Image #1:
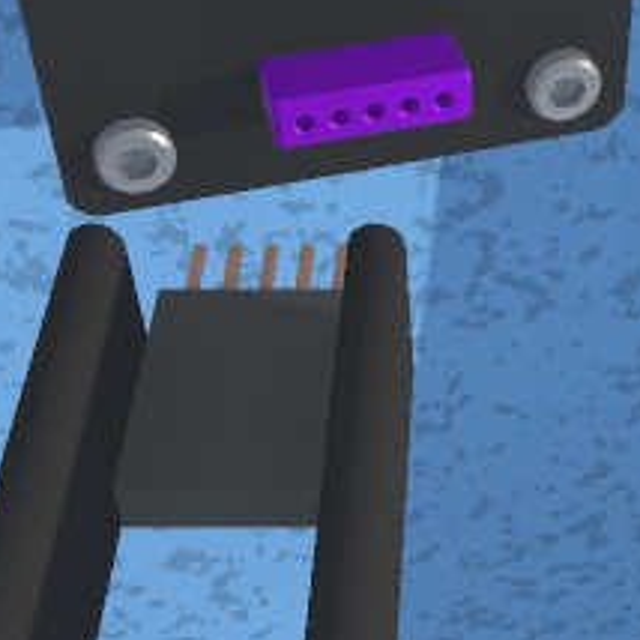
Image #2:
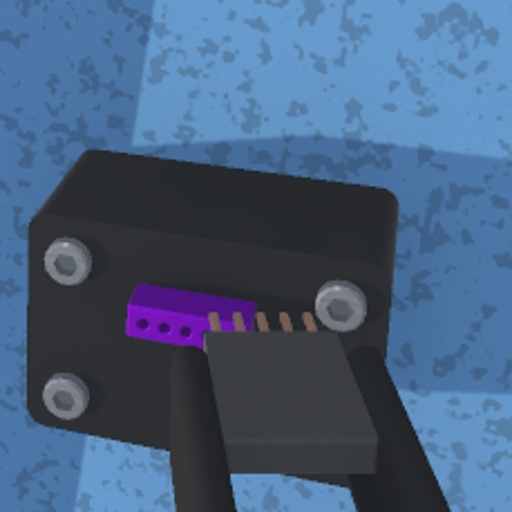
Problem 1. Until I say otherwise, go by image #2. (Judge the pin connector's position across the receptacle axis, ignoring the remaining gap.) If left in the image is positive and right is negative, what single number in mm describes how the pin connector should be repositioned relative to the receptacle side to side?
+7.1 mm
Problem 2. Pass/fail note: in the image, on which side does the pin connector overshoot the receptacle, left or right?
Right
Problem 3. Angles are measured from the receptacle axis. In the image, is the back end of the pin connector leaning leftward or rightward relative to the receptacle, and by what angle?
Rightward, 16°
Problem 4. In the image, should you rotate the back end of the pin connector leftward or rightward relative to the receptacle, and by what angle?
Leftward, 16°
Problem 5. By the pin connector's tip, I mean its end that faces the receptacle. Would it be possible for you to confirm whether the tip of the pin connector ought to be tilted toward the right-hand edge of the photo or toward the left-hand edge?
It ought to be tilted toward the right-hand edge.
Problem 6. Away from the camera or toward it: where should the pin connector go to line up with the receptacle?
Away from it
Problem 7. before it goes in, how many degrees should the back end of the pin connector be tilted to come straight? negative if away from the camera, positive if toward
-5°
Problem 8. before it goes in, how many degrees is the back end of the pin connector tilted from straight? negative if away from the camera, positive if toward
+5°
